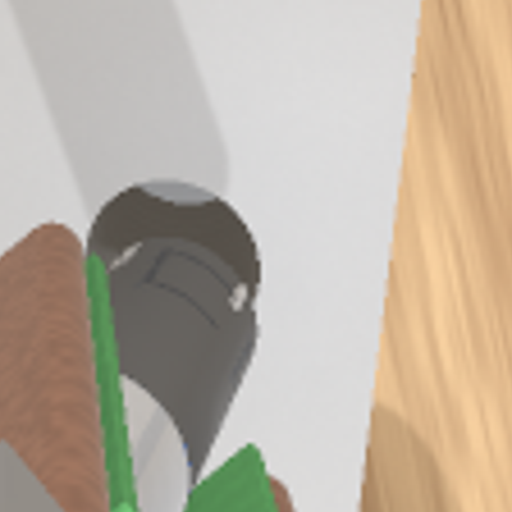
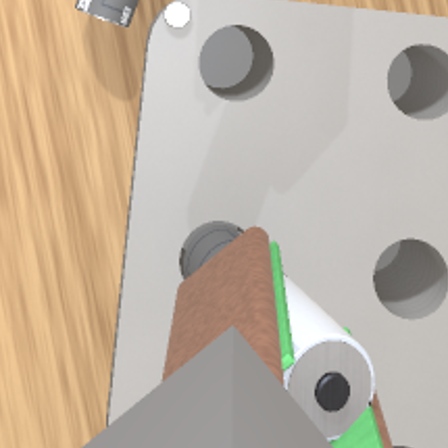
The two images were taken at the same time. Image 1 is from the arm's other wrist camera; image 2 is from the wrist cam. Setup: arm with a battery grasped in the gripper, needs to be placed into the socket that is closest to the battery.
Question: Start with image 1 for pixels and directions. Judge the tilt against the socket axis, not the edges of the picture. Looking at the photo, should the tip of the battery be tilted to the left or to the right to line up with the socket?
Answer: To the left.

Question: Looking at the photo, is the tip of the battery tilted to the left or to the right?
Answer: To the right.

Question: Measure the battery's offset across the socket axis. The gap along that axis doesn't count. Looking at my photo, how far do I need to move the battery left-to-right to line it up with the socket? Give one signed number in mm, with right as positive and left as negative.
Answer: -1.0 mm

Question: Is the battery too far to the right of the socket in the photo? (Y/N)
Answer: Y

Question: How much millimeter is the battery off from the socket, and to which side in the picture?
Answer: 1.0 mm to the right

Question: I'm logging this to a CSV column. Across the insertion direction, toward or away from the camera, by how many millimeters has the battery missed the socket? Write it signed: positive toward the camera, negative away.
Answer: -1.8

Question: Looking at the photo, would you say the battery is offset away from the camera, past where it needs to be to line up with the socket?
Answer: Yes
